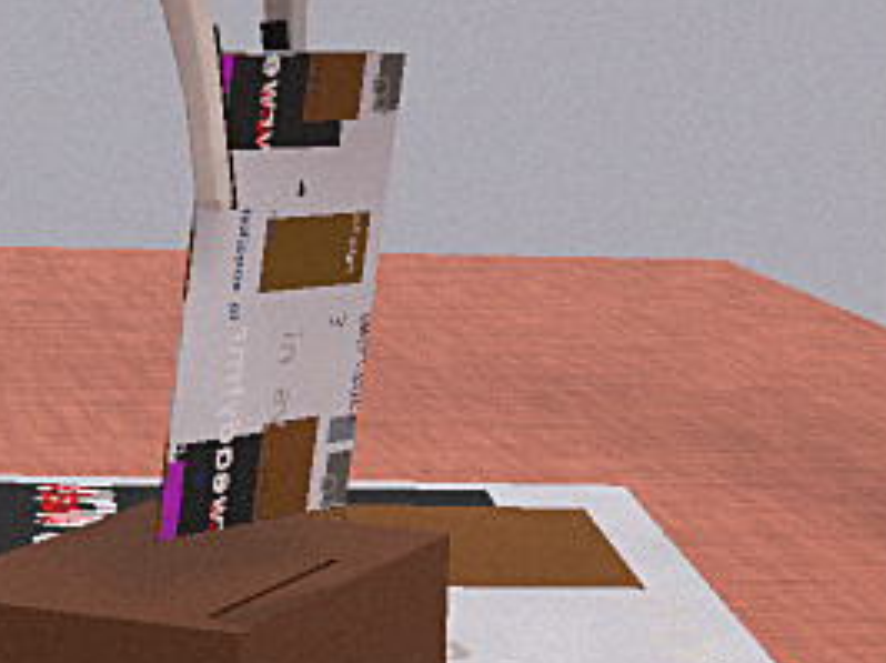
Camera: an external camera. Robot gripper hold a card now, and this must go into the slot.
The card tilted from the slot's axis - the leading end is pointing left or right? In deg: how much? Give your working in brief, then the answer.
Leading end at x=253, y=521
50 mm back along its center line: x=287, y=253
If it were straight, that would be at x=257, y=248
The difference has a component of 29.8 px right
At about 5.67 px/mm, that's 29.8 / 5.67 = 5.3 mm
Its tail end leans asin(5.3 / 50) = 6° that way, so its leading end points left
So: 6 degrees left
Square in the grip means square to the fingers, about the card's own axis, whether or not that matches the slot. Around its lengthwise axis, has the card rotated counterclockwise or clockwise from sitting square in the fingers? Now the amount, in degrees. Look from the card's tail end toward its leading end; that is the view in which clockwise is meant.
14 degrees clockwise
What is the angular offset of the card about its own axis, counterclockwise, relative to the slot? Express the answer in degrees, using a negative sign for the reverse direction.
-14
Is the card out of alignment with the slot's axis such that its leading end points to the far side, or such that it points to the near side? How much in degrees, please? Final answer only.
3 degrees to the far side
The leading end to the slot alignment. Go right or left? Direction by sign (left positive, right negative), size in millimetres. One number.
-4.3
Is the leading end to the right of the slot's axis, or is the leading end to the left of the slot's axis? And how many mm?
4.3 mm left
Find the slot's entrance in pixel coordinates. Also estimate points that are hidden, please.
x=275, y=587
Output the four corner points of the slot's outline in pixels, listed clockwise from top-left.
x=207, y=615, x=329, y=560, x=338, y=561, x=216, y=616
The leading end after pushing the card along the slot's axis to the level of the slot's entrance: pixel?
x=252, y=584
